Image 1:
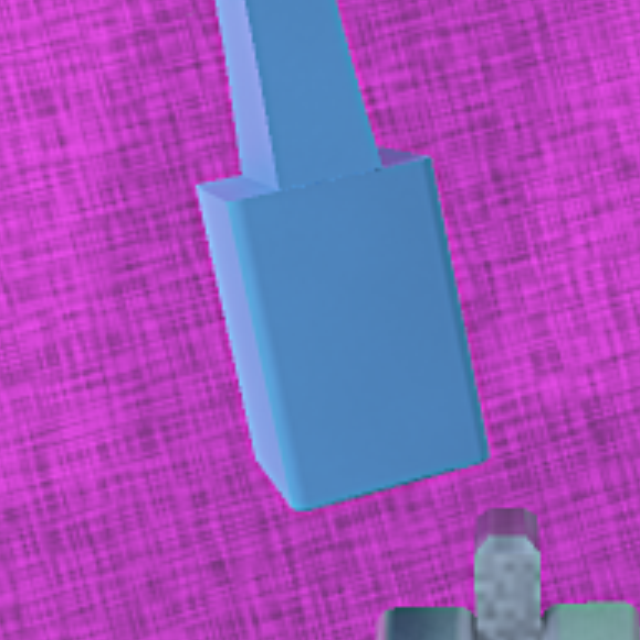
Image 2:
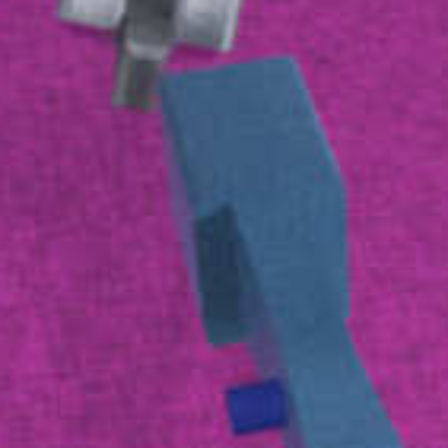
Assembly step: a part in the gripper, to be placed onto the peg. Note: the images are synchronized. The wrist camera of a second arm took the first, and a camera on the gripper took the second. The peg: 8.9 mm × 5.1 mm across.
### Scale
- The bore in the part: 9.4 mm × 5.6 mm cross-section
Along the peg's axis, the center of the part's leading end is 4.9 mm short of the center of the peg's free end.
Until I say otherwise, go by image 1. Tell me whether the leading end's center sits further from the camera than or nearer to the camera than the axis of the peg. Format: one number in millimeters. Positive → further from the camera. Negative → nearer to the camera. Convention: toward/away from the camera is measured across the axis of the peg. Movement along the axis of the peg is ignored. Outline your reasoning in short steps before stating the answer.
Image 1: leading end at (368, 460), peg at (506, 521)
Image 2: leading end at (231, 134), peg at (139, 83)
Let g be the gap along the axis, d the offset away from image 1's camera, and s the offset to the right in image 1
s ≈ -10.8 mm
In image 1 it looks 5.1 mm out along the axis: 0.95 g + 0.33 d + 0.01 s = 5.1
In image 2 it looks 5.2 mm out along the axis: 0.51 g + 0.86 d - 0.1 s = 5.2
Solving: g = 4.8 mm, d = 1.9 mm
So: +1.9
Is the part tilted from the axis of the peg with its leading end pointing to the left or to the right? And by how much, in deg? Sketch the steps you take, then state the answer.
Leading end at (368, 460)
30 mm back along its center line: (291, 91)
If it were straight, that would be at (356, 85)
The difference has a component of 65.4 px to the left
At about 13.06 px/mm, that's 65.4 / 13.06 = 5.0 mm
Its back end leans asin(5.0 / 30) = 10° that way, so its leading end points to the right
So: 10 degrees right
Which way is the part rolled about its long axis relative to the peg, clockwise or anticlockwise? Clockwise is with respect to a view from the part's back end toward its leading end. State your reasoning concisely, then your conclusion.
Across its leading end, its midline runs from (273, 485) to (460, 435)
Matched to the peg, that would run from (272, 478) to (464, 442)
So it's rolled about 17° anticlockwise
So: Anticlockwise
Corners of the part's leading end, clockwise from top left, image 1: (254, 459), (430, 412), (494, 461), (295, 516)
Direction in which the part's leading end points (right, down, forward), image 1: [0.18, 0.97, 0.14]
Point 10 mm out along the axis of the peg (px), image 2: (137, 130)
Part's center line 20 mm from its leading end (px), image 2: (266, 243)
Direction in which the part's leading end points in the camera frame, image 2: [-0.26, -0.57, 0.78]
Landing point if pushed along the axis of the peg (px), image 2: (230, 111)
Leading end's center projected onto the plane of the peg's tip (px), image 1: (370, 518)
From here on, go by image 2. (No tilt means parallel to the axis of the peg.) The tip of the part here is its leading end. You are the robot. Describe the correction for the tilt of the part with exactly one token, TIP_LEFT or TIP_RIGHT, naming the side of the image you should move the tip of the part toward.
TIP_RIGHT
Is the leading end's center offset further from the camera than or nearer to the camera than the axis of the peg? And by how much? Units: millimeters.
3.7 mm further
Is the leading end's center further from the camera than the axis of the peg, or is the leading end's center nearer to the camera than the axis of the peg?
Further
